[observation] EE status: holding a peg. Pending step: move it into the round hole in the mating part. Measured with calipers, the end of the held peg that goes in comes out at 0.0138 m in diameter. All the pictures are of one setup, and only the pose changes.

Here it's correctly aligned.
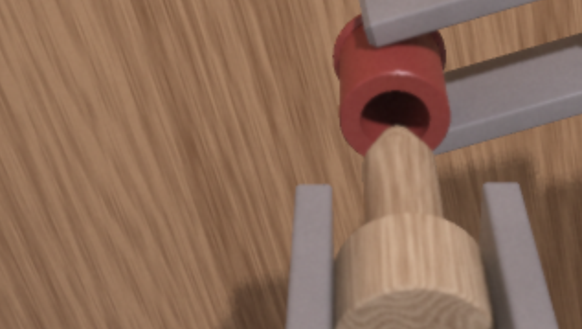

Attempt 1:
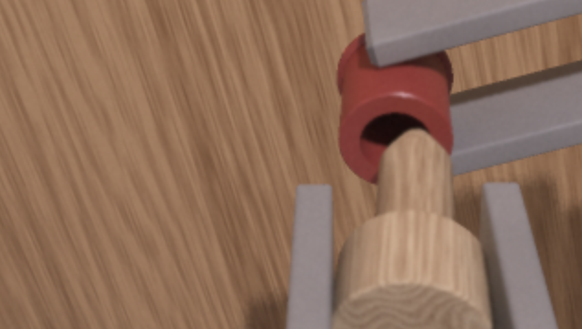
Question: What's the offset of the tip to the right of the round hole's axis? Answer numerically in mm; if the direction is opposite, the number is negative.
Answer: 4.1
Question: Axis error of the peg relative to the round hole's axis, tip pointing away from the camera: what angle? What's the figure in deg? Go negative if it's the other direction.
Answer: 1
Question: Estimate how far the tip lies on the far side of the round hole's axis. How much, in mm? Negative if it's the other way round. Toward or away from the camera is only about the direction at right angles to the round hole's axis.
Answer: -0.1
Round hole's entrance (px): (395, 142)
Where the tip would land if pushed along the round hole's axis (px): (416, 142)
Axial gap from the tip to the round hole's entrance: 0.3 mm

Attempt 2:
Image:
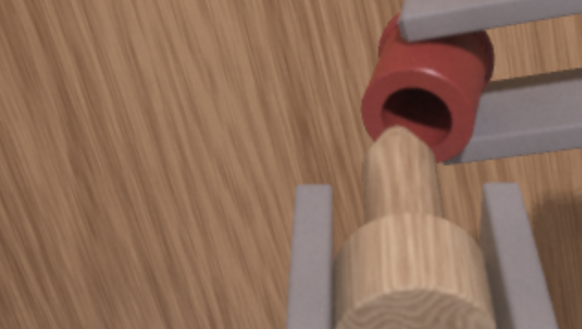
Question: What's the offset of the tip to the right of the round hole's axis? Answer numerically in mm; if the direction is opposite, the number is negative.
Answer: -2.3
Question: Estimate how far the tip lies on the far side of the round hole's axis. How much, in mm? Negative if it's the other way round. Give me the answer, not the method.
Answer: 3.9
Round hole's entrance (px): (416, 118)
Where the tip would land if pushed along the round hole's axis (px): (400, 129)
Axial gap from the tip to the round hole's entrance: 3.5 mm
